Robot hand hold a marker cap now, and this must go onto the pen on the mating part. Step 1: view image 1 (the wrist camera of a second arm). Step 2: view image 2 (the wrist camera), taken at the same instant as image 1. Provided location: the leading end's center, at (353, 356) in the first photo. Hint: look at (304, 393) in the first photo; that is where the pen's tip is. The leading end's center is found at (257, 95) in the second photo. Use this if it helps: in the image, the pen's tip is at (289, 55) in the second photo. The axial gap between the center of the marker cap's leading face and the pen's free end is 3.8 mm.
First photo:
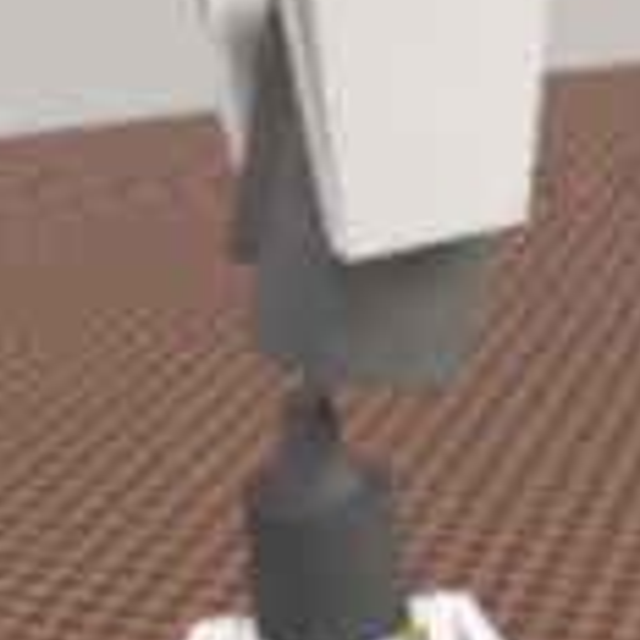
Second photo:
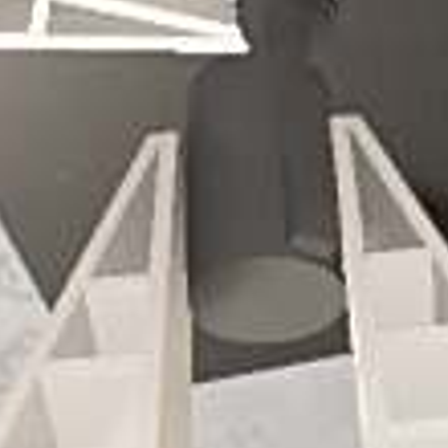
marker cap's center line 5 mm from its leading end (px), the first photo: (364, 296)
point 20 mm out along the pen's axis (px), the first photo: (274, 156)
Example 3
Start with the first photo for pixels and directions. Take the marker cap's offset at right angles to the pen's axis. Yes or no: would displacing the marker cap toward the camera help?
No
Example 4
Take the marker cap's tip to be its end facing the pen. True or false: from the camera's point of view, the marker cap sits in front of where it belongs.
True
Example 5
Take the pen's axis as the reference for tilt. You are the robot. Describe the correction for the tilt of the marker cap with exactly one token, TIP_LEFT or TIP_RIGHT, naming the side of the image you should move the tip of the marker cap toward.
TIP_RIGHT
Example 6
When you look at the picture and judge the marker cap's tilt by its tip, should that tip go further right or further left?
The tip should go further right.
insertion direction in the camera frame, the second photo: [-0.04, -0.50, 0.87]
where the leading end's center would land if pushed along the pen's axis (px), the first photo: (358, 401)
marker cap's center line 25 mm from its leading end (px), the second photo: (265, 265)
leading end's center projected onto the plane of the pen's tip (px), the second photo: (256, 79)
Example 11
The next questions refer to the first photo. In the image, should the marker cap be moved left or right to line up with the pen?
Left
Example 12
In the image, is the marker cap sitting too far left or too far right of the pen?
Right
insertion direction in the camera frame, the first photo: [0.11, 0.91, 0.41]
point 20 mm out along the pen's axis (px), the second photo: (296, 146)
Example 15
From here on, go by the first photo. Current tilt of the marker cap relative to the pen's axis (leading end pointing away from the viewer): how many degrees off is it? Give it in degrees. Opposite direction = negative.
-5
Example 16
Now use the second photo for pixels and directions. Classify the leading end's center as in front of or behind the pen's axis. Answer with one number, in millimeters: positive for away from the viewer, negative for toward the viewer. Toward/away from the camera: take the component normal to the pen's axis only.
+3.2
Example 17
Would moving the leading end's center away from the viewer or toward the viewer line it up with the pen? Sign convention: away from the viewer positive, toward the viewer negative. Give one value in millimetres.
-3.2
